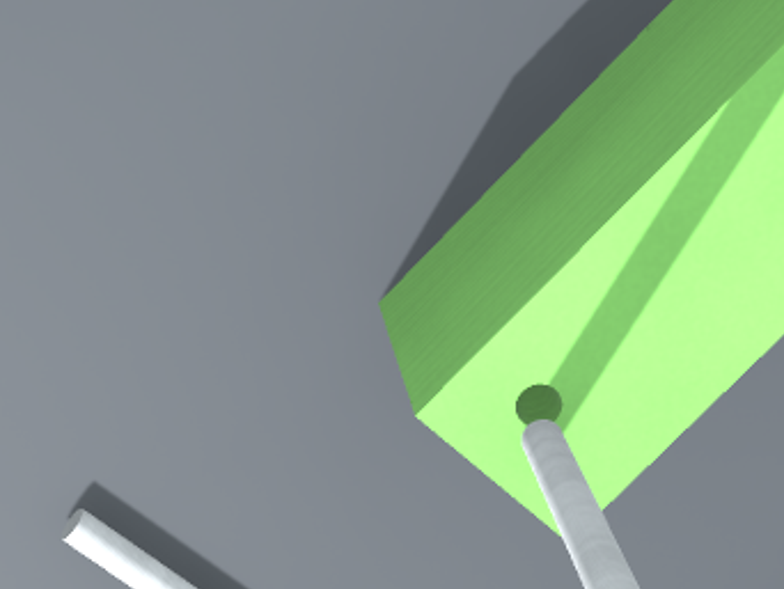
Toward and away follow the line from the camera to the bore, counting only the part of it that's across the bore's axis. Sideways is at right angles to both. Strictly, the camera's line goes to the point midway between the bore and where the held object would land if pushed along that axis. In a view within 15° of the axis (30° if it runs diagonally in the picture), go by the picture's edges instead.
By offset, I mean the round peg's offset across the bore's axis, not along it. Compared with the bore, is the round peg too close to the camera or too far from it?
Too far
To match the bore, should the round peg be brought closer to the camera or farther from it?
Closer
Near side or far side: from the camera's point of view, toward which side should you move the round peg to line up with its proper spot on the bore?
Near side
